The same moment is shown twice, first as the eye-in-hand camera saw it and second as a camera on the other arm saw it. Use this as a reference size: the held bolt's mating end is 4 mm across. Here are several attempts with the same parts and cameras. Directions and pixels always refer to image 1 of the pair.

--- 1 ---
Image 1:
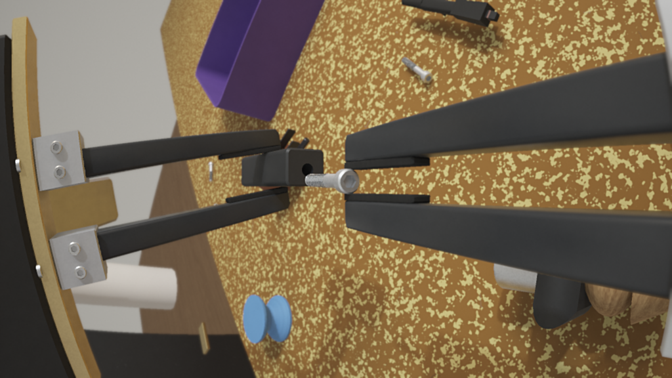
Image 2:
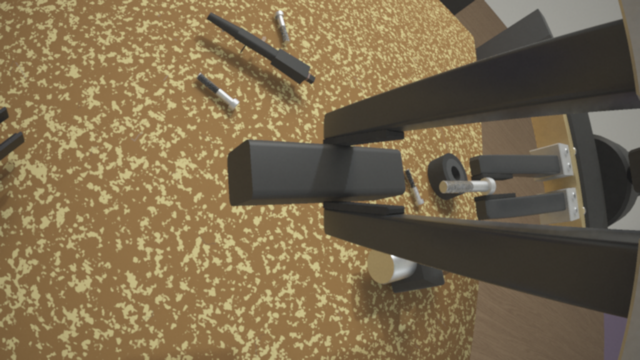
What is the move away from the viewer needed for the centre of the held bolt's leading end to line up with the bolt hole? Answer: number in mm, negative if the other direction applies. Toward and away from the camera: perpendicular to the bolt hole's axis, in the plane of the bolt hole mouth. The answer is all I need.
9
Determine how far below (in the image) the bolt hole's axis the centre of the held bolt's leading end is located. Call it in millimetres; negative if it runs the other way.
4
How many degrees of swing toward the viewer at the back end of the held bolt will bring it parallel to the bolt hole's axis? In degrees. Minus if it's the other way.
-7.8
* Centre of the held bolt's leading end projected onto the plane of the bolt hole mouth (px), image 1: (286, 181)
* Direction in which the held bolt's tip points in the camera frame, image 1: [-0.43, -0.03, 0.90]

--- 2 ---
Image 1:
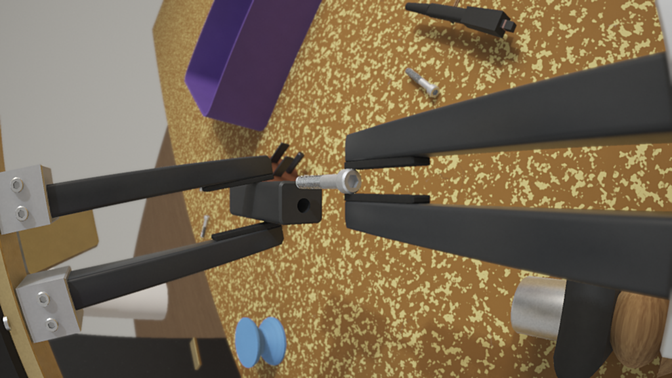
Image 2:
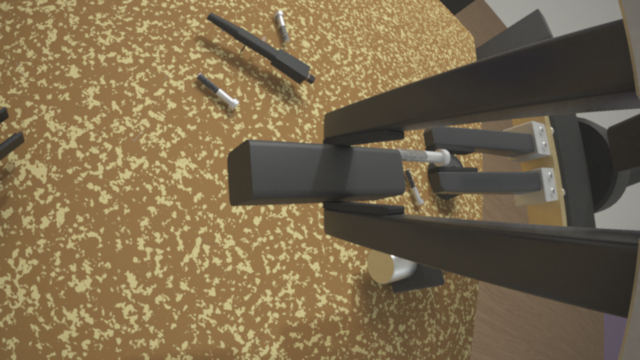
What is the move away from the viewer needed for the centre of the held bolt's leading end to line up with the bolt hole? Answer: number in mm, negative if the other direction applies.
3
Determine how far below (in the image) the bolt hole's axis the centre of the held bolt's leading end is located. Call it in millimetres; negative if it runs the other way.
-7
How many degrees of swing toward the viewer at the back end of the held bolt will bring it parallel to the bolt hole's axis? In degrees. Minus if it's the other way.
0.6
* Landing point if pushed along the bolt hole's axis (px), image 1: (296, 182)
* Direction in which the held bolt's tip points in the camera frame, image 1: [-0.57, 0.00, 0.82]
